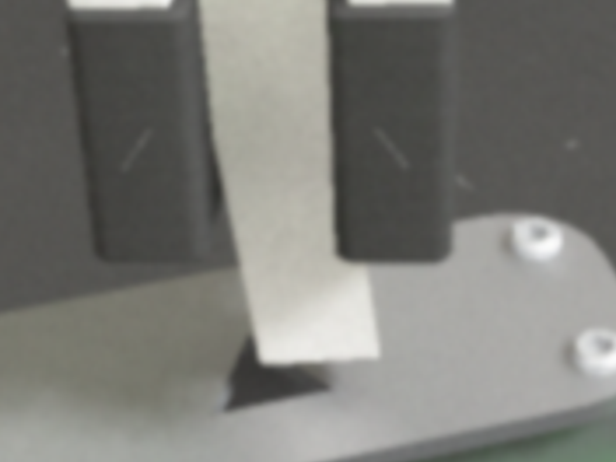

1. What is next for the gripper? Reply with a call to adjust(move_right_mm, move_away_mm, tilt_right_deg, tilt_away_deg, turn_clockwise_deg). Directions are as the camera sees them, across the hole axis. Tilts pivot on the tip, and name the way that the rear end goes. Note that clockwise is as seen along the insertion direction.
adjust(-5.4, -1.3, 5, 0, -18)
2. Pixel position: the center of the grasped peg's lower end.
[322, 339]
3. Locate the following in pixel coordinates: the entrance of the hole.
[264, 379]
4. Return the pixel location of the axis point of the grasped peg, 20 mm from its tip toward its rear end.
[289, 152]
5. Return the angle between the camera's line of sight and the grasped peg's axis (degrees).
50
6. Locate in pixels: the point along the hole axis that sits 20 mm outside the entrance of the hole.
[247, 195]
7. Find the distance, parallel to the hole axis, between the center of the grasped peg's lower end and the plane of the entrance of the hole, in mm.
3 mm
